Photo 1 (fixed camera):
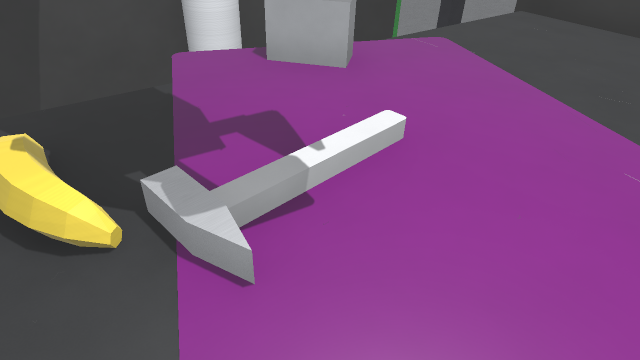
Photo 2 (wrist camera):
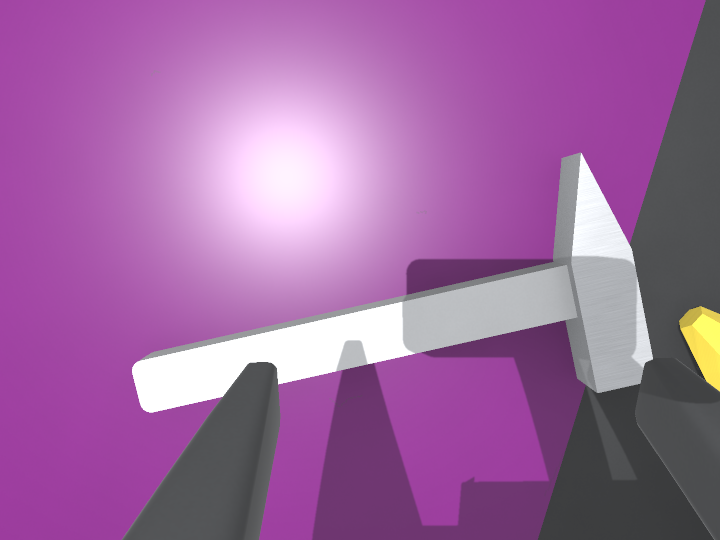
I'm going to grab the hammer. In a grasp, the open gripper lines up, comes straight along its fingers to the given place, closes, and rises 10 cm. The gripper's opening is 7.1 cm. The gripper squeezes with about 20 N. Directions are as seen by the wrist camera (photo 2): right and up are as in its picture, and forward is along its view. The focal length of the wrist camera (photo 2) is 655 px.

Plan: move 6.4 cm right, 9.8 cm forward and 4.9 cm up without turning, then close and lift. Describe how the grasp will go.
The fingers miss it, and close on air.

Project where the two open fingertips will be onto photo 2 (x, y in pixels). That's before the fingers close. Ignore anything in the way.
[497, 198] and [702, 196]

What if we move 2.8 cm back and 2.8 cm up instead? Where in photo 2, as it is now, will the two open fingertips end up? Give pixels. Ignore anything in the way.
[256, 246] and [715, 241]

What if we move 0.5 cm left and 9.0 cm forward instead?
[295, 342] and [508, 339]
